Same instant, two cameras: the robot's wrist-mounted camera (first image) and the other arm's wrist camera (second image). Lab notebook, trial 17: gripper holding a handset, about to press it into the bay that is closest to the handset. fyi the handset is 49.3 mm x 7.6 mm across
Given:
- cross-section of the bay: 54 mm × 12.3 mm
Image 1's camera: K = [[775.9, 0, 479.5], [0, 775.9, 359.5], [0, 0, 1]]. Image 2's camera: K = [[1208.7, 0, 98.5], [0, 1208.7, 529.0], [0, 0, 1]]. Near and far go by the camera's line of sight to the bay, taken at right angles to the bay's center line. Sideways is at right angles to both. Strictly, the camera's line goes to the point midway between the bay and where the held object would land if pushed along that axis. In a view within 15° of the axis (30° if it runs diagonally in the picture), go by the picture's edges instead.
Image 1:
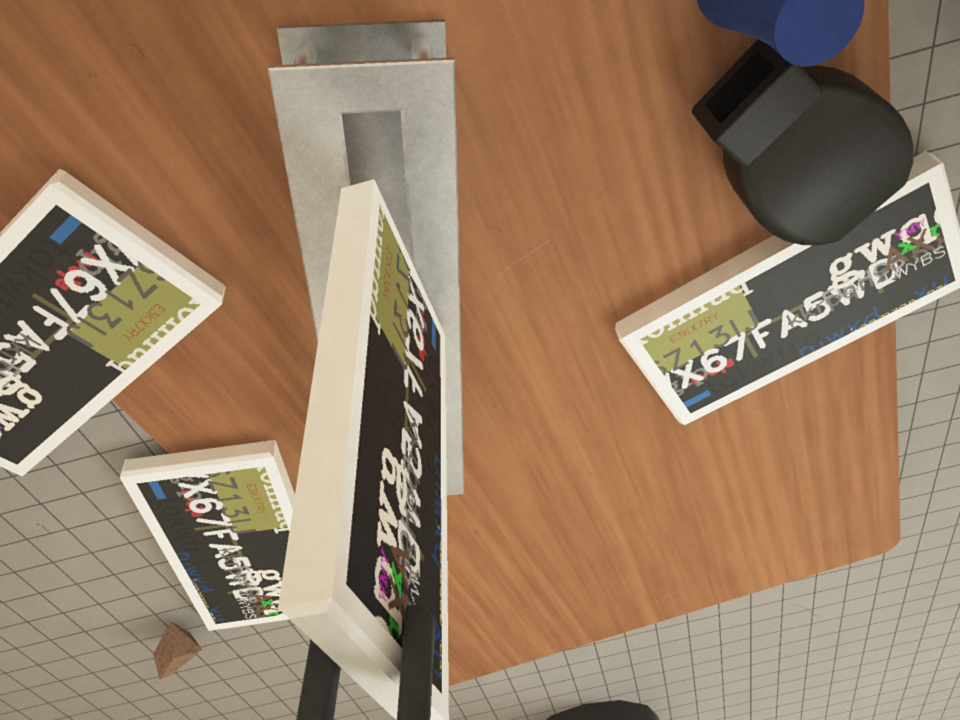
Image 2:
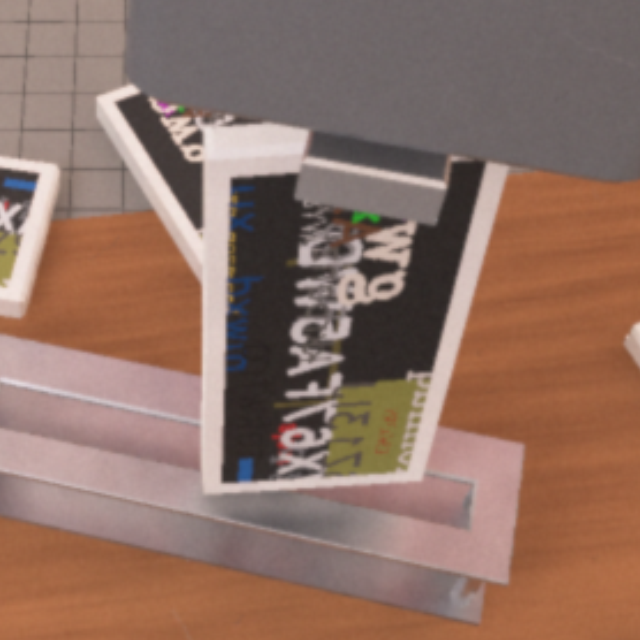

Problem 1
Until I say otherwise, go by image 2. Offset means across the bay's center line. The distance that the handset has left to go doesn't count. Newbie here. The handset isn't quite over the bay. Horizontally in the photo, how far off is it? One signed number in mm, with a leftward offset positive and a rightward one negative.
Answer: +9.8 mm
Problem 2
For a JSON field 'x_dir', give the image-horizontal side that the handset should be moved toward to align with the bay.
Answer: right
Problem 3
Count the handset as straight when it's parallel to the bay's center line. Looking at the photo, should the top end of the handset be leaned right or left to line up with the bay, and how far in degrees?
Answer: Right, 5°
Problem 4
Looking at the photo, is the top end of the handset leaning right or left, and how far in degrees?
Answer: Left, 5°
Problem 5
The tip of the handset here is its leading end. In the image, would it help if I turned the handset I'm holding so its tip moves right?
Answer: No
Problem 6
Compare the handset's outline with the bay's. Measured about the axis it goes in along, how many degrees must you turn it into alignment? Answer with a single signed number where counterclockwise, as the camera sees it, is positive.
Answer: -16 degrees
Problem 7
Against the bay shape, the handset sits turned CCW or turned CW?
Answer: CCW
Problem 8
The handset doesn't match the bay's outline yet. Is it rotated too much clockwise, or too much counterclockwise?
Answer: It's rotated too much counterclockwise.
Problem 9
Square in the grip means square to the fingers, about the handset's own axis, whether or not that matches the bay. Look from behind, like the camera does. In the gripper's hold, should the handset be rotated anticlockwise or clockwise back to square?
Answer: It should be rotated clockwise by 16 degrees.
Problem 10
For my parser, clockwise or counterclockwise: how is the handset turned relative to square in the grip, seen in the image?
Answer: counterclockwise
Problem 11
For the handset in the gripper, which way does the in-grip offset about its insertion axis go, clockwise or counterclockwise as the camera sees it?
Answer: counterclockwise
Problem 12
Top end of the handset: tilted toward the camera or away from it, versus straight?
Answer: Away
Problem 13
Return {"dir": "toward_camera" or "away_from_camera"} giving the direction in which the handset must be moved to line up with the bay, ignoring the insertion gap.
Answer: {"dir": "away_from_camera"}
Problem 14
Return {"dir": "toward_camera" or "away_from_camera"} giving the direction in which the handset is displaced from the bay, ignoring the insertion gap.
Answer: {"dir": "toward_camera"}
